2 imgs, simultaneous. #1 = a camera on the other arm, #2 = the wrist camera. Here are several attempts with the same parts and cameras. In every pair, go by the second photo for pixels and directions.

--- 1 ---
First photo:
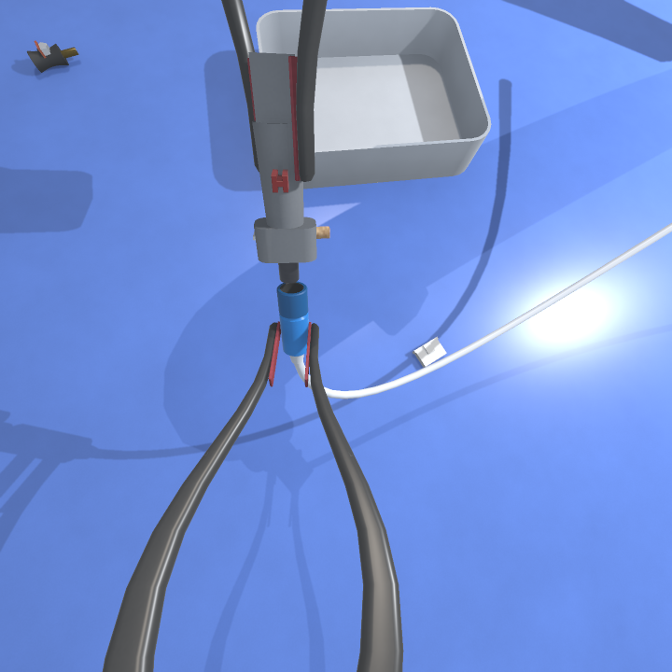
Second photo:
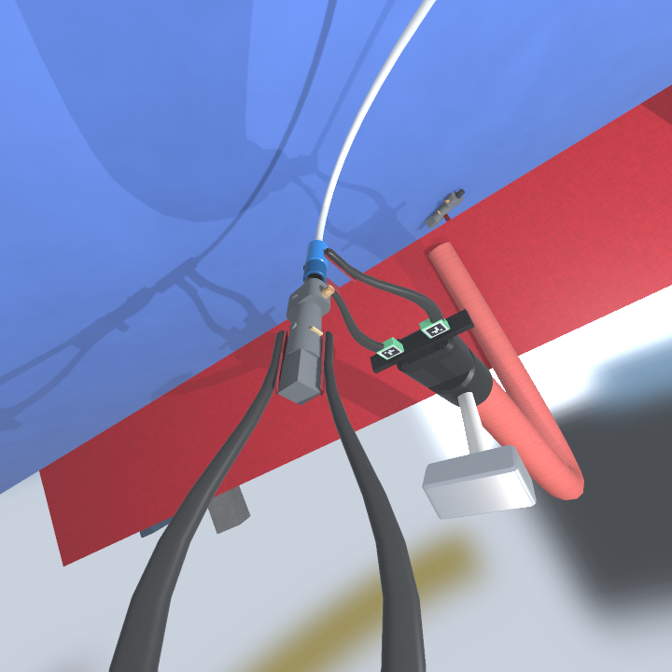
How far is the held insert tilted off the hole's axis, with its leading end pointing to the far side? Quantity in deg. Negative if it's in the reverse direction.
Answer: 0

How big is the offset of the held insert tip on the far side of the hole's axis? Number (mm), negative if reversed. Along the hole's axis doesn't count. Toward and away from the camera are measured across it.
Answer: -0.3

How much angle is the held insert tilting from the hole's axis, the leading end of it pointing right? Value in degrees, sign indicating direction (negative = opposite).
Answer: 0

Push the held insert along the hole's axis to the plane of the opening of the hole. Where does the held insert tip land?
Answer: (311, 279)

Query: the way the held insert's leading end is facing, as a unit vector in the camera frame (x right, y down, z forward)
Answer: [0.00, -0.72, 0.69]

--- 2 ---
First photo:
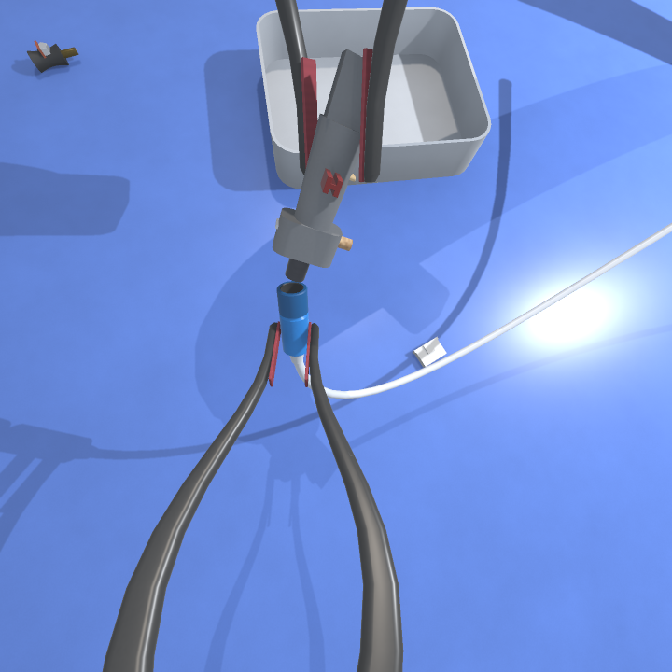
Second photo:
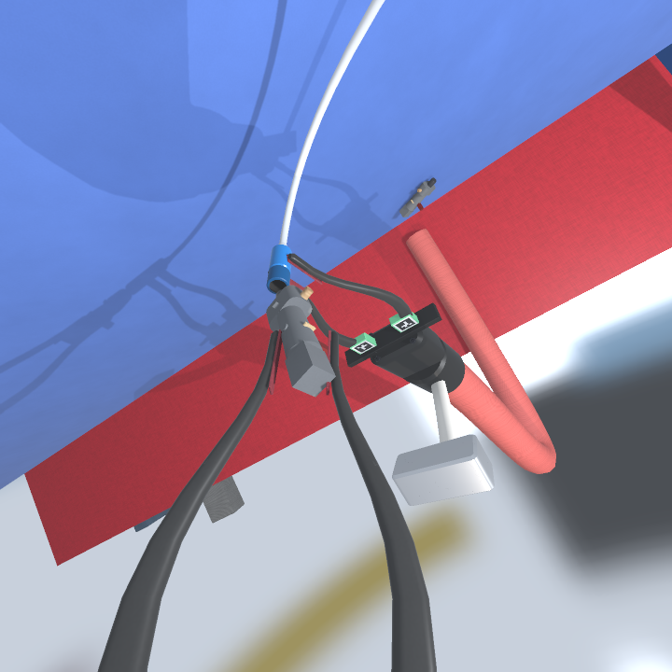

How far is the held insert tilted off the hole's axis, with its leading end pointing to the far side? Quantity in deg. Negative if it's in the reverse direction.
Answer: 15

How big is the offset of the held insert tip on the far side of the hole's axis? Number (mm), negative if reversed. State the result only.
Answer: 0.4

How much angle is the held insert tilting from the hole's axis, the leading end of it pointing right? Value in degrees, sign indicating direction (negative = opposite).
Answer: -12

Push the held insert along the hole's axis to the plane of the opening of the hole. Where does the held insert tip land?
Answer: (283, 288)

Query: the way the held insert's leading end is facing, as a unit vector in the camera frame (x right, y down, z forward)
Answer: [-0.31, -0.56, 0.77]

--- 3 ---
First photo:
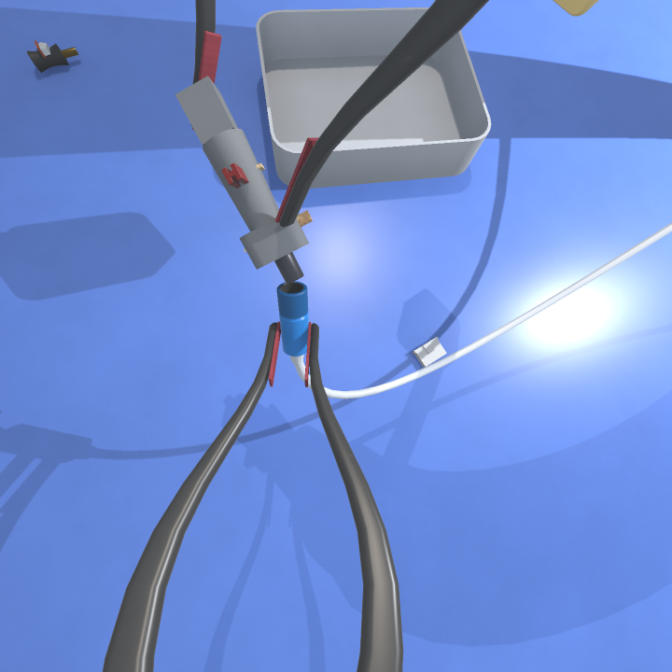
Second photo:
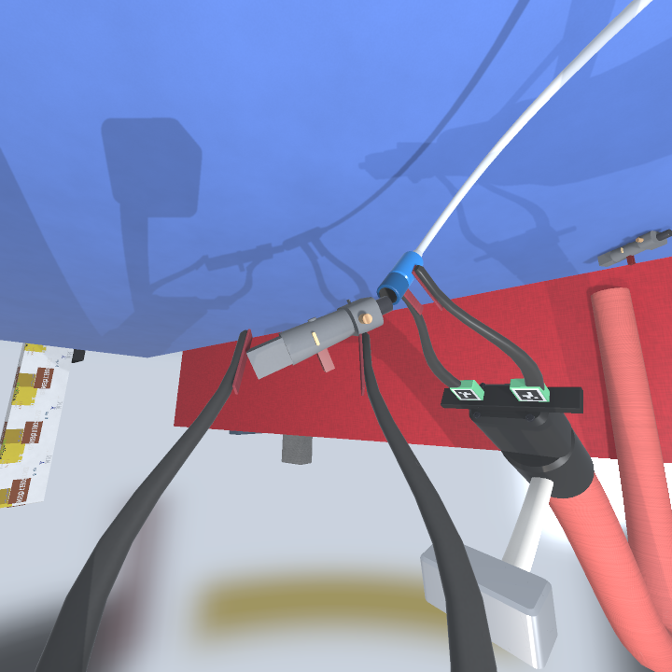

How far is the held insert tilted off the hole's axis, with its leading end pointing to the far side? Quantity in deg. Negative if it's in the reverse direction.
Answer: -15

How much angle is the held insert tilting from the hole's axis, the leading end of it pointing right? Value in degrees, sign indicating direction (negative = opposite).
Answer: 28

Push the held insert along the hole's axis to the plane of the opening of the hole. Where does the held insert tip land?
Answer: (392, 297)

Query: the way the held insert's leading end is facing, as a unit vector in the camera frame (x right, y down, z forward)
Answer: [0.88, -0.40, 0.25]

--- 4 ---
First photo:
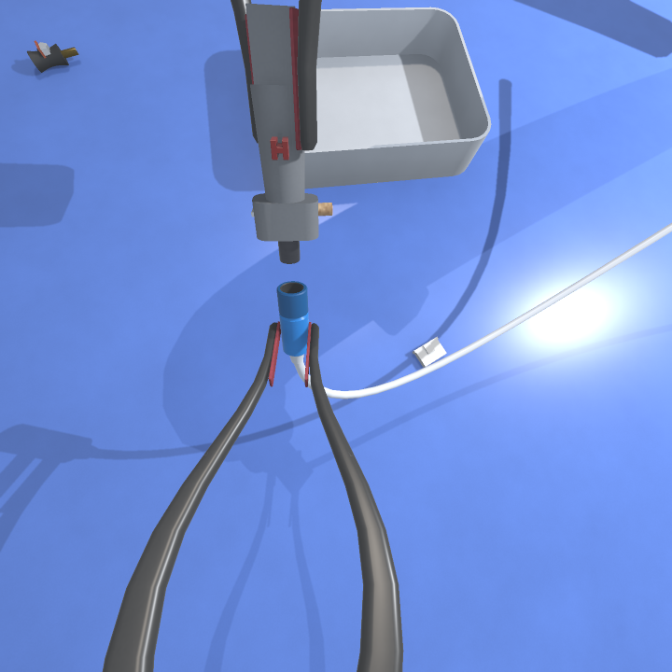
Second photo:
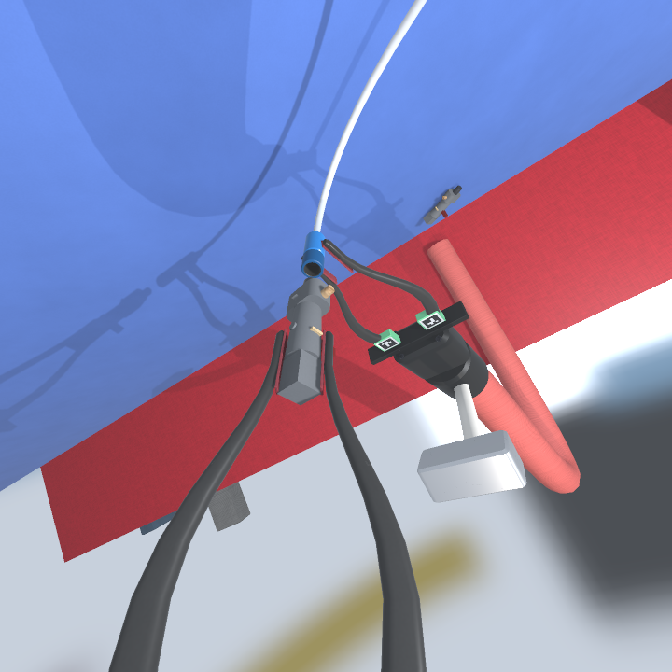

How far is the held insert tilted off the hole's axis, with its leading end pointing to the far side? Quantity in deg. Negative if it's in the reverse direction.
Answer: 0

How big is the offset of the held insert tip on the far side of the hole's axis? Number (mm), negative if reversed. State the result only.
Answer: 0.0

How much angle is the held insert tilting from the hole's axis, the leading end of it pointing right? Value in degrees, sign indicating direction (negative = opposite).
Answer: 0

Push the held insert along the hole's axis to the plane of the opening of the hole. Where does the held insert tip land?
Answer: (312, 269)

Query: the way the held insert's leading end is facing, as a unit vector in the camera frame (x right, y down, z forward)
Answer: [0.00, -0.72, 0.69]

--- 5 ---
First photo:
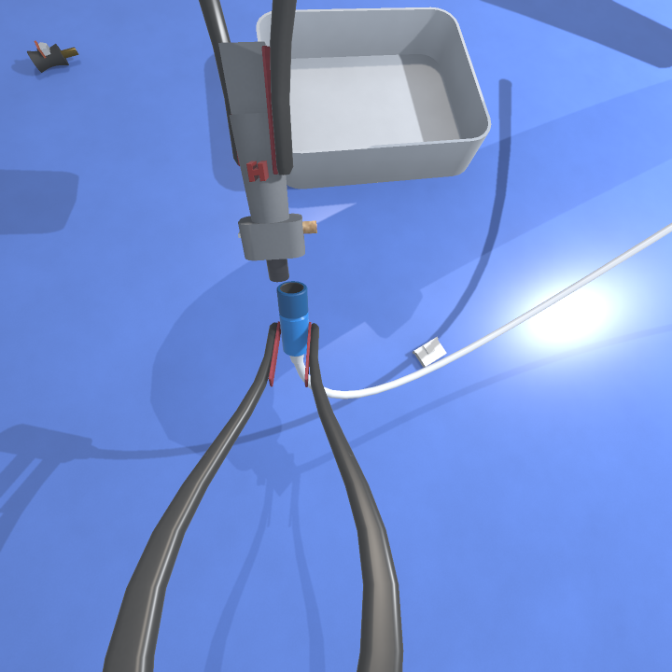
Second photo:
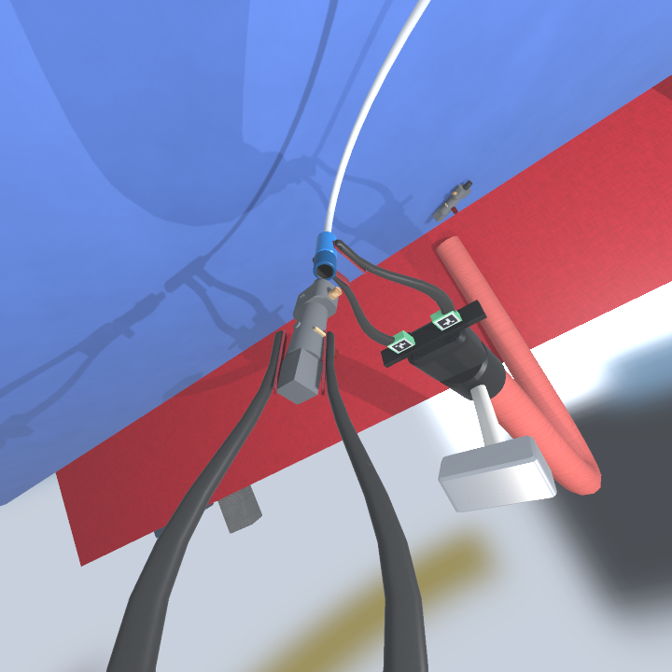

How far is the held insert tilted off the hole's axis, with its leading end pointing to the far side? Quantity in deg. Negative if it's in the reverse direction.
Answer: 0

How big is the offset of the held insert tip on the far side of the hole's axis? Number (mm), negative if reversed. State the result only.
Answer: 4.2

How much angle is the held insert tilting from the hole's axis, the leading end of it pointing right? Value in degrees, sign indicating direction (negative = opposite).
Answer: 5

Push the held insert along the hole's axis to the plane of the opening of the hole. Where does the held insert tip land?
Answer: (321, 278)

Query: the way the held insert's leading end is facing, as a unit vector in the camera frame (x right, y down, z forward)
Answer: [0.09, -0.71, 0.70]

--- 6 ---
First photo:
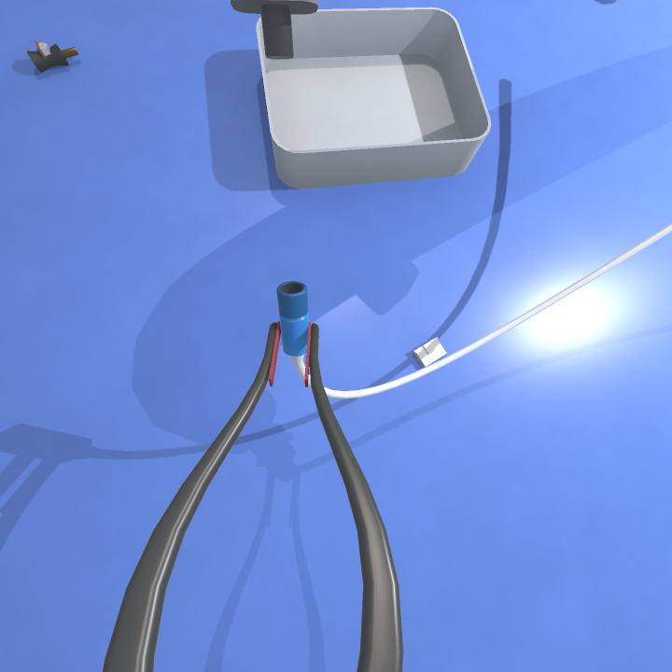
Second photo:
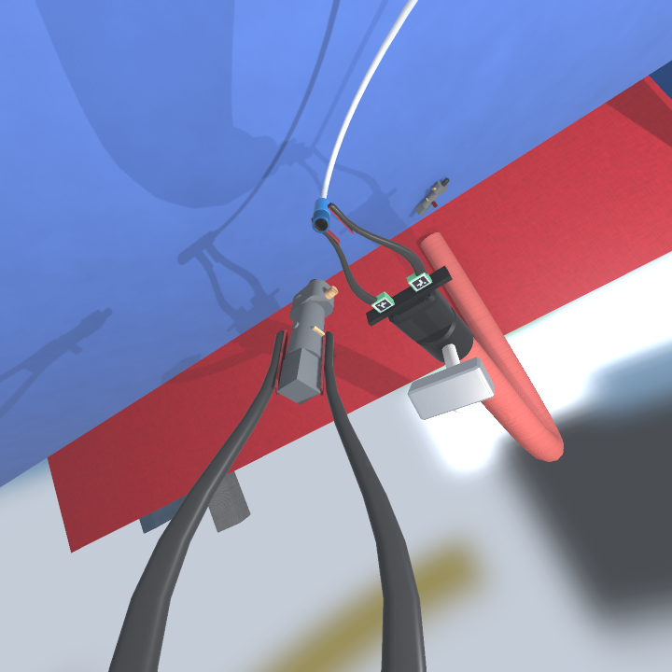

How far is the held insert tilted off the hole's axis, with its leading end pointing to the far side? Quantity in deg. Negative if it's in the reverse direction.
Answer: 0

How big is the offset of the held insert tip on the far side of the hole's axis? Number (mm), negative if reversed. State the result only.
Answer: -1.7

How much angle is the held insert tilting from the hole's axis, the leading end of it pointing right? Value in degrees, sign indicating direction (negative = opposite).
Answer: 3

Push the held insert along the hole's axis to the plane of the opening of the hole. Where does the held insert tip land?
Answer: (320, 222)

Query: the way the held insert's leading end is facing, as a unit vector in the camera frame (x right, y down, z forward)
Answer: [0.04, -0.70, 0.71]
